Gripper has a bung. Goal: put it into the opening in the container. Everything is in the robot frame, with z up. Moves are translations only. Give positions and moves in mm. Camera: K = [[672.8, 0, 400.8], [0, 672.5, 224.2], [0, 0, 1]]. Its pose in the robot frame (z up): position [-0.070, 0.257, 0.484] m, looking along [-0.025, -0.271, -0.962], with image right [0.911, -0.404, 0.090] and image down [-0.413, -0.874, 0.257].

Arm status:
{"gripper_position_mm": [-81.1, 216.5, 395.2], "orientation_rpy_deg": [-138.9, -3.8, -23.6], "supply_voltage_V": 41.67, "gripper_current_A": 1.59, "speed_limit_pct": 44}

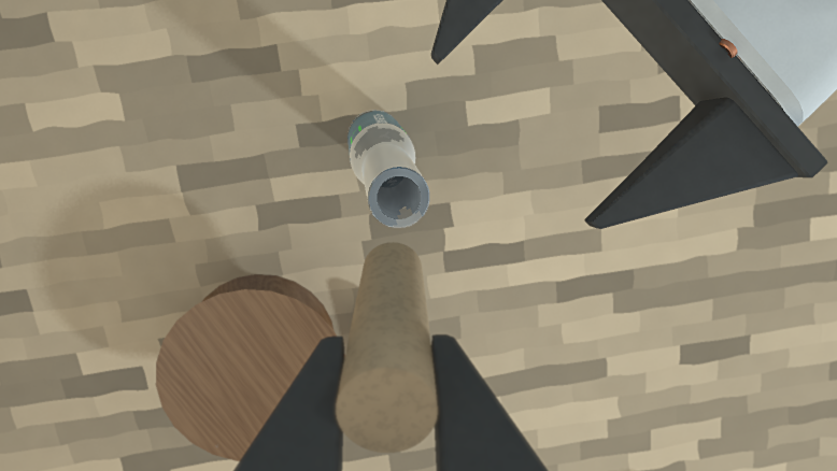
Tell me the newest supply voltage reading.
41.67 V
